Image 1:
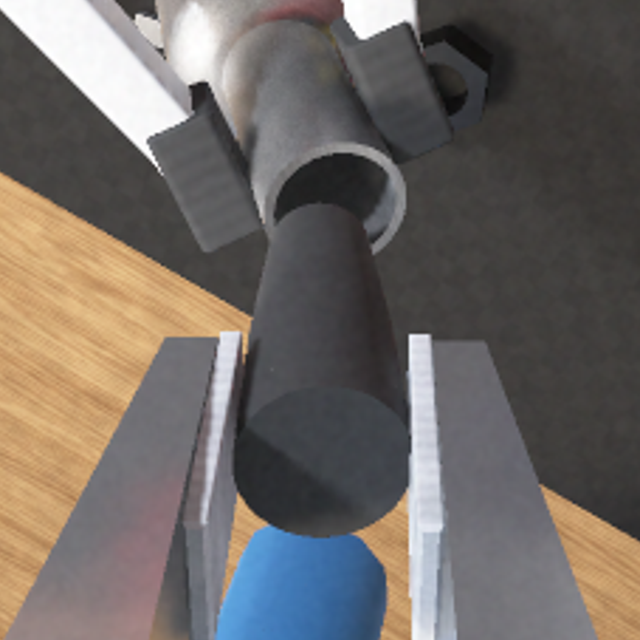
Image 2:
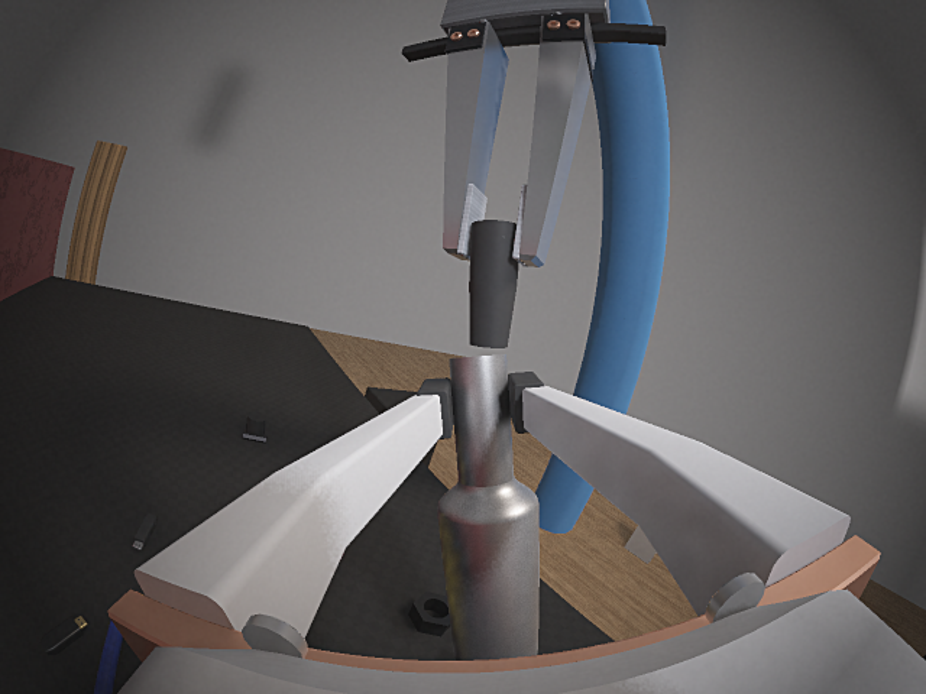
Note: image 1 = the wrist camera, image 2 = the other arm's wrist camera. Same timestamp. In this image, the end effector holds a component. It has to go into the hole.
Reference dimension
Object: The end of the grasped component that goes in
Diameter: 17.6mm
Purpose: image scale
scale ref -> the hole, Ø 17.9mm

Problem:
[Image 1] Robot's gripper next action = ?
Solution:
Swing the component's rear end 9 deg right and 8 deg farther from the camera, pivoting on its leading end. Shift the component 4 mm right and 3 mm closer to the camera. Then slide it straight in.
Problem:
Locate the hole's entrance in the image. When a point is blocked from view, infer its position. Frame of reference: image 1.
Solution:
[335, 208]
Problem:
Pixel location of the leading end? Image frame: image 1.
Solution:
[319, 248]
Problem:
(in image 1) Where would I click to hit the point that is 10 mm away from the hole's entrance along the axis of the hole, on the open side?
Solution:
[351, 246]
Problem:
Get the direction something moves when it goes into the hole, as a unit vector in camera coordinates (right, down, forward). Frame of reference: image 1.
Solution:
[-0.25, -0.40, 0.88]
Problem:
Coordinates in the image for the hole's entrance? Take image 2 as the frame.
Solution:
[477, 356]
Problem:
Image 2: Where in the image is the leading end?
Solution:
[488, 345]
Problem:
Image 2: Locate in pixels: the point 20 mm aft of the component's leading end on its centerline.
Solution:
[492, 291]
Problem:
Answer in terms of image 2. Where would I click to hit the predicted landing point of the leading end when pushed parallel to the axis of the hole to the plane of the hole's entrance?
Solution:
[489, 355]
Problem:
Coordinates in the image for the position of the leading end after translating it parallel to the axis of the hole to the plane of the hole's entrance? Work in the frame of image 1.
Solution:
[314, 234]
